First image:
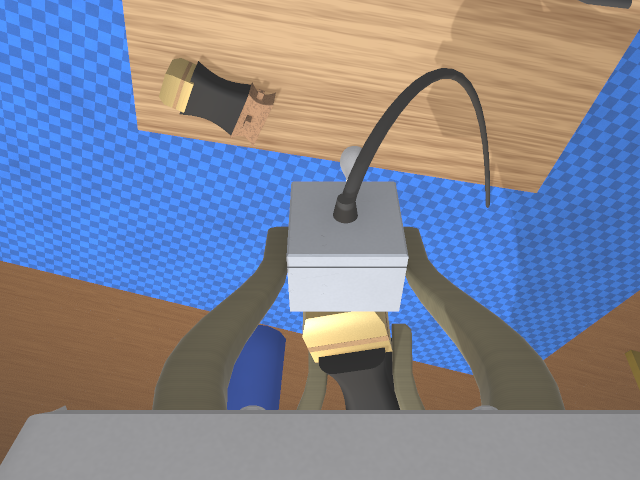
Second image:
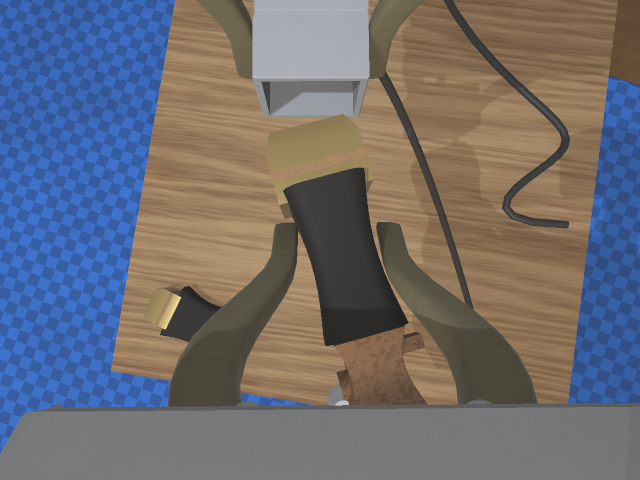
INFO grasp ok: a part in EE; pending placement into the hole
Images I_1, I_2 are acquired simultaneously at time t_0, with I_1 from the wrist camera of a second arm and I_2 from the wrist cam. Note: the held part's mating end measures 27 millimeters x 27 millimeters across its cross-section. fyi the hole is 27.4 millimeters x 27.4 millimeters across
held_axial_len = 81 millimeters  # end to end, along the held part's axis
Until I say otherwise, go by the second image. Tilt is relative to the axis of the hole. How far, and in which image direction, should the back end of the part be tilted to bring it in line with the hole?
15° to the left
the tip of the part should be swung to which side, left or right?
right
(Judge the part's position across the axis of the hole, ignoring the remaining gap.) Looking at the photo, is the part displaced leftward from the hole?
Yes
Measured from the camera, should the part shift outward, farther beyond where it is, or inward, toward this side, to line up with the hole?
Inward
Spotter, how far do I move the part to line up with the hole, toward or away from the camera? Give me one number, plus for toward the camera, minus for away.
+2.3 mm
